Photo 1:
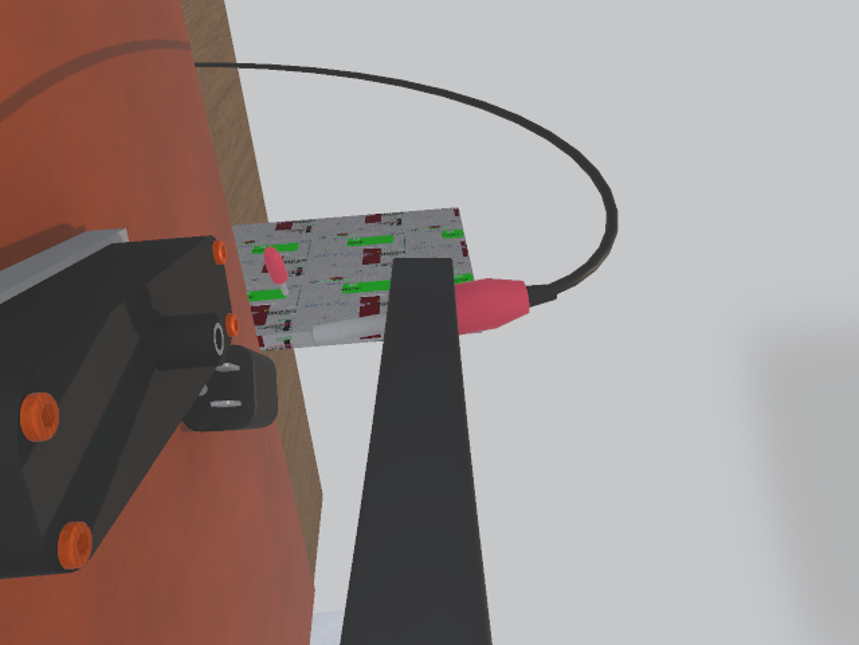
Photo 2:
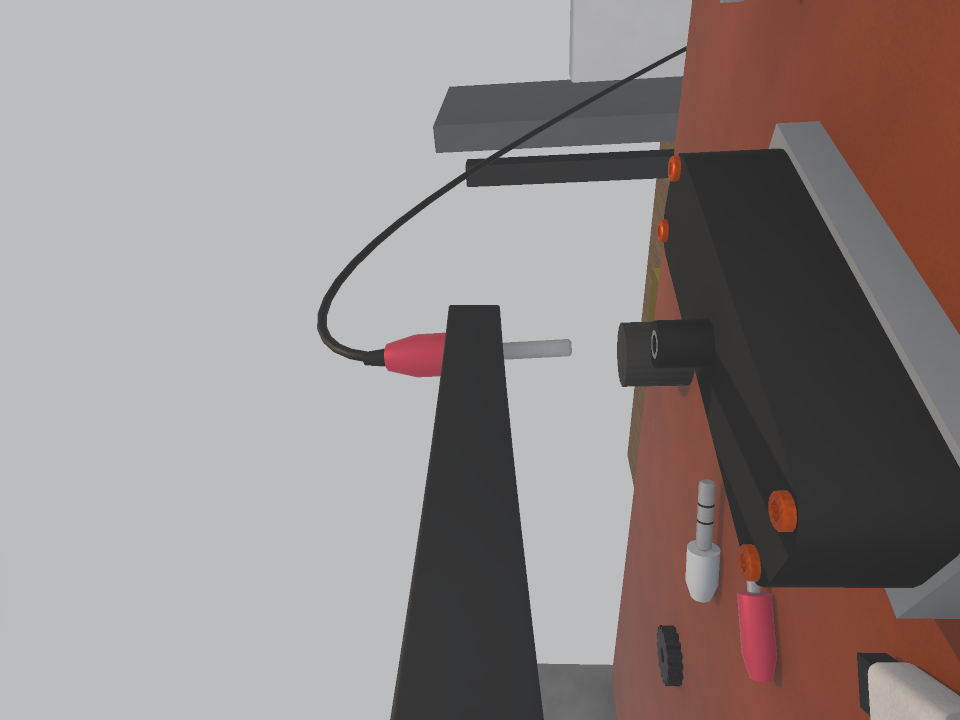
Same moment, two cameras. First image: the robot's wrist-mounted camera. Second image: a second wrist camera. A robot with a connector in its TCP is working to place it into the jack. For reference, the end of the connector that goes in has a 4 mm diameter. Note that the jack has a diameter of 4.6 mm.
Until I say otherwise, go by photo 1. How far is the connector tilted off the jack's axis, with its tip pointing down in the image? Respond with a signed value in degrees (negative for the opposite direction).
5.8
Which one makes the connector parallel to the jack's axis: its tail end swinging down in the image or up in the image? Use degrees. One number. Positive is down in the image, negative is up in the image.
5.8
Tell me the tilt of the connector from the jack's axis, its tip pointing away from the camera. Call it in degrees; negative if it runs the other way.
-0.6
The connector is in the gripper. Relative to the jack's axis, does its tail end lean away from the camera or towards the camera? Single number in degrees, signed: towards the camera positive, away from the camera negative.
-0.6
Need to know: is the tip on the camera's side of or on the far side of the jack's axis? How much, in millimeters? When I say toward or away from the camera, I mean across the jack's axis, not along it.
0.7 mm to the camera's side
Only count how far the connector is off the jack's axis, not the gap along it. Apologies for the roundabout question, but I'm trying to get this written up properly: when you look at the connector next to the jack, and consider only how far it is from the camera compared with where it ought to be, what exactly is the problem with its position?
It's too close to the camera
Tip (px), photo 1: (312, 336)
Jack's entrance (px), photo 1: (218, 338)
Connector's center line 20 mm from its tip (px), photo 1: (409, 318)
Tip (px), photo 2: (571, 347)
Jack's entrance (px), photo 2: (654, 344)
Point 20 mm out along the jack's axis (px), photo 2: (566, 346)
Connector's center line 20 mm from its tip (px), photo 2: (485, 352)
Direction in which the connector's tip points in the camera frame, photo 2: [0.98, -0.05, -0.18]
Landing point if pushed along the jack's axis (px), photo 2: (655, 345)
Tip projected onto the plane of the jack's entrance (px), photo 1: (218, 344)
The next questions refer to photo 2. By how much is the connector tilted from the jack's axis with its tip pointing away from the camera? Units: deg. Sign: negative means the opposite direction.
-5.5
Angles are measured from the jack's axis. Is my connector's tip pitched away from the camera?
No.
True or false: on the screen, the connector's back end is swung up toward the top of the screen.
False
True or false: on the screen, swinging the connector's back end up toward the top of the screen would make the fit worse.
False
